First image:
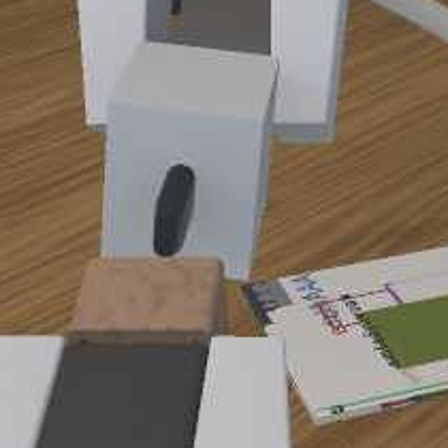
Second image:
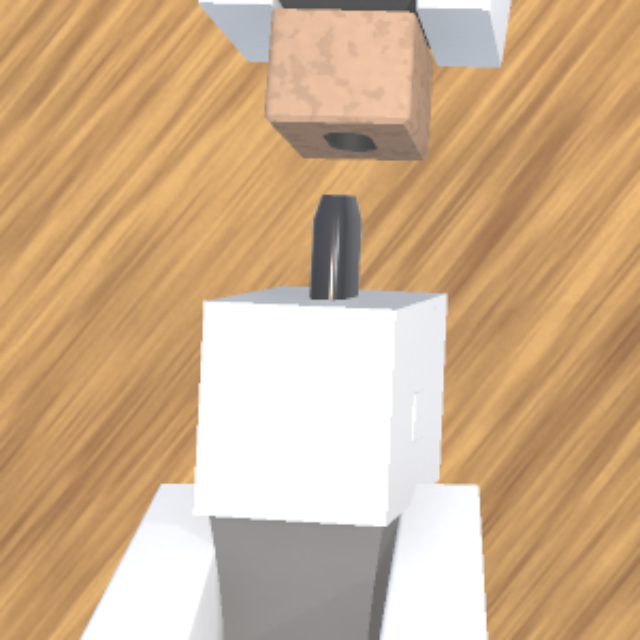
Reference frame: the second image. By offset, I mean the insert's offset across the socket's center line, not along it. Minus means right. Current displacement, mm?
0.6 mm
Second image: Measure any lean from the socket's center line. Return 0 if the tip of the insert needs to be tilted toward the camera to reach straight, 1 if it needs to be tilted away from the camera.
1
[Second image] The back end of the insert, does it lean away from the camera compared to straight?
Yes
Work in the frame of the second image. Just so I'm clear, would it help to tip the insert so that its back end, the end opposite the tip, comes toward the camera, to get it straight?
Yes
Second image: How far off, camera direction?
4.4 mm too close to the camera.
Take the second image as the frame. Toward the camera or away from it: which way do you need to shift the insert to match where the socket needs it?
Away
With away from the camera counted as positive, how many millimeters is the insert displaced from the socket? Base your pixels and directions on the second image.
-4.4 mm
